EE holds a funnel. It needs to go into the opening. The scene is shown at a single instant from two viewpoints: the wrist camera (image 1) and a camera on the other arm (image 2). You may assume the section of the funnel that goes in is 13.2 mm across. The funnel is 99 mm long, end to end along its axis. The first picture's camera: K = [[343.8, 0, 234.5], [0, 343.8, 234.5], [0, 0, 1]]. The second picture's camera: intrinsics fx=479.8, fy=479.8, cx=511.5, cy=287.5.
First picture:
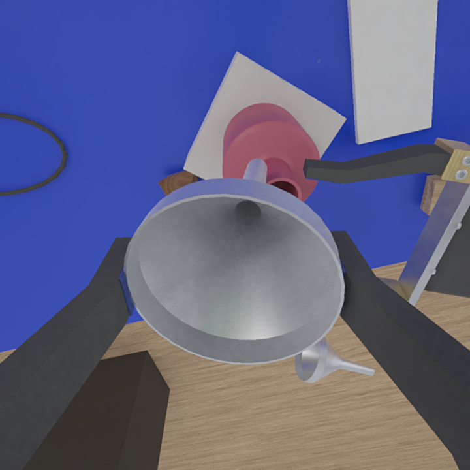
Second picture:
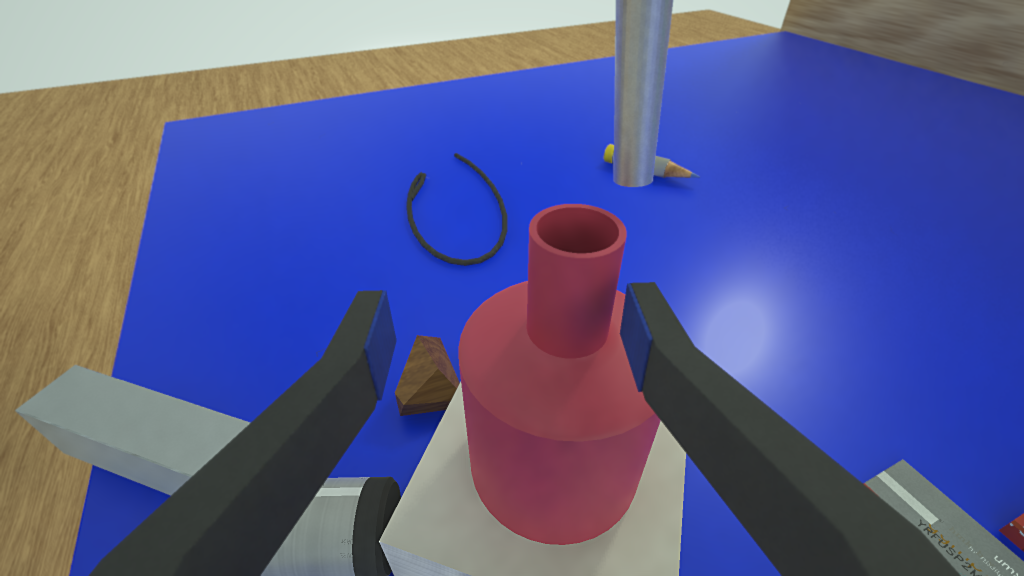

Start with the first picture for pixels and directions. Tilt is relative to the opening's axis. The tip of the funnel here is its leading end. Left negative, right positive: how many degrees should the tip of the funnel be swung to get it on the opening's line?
-9°
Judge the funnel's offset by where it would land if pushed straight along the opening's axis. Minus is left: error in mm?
-7.6 mm
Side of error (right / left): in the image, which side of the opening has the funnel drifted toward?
Left
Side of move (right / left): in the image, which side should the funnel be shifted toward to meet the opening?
Right
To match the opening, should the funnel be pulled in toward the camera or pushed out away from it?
Pushed out
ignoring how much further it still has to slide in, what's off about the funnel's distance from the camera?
it's too close
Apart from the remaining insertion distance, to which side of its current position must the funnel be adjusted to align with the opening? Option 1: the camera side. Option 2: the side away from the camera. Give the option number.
2
